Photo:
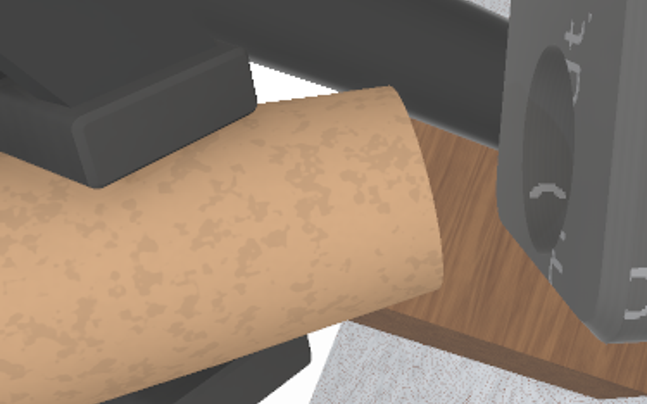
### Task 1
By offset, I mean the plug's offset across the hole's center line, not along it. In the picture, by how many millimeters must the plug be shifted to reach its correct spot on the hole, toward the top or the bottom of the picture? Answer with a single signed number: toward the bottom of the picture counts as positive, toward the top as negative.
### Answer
-4 mm
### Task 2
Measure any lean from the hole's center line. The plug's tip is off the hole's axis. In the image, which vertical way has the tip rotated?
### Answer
Up
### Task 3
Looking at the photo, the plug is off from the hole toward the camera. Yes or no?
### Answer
Yes
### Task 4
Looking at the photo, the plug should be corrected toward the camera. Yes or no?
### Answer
No
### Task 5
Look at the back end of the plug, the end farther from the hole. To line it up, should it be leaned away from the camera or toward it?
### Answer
Away
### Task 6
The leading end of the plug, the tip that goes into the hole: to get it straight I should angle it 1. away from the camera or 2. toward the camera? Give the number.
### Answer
2
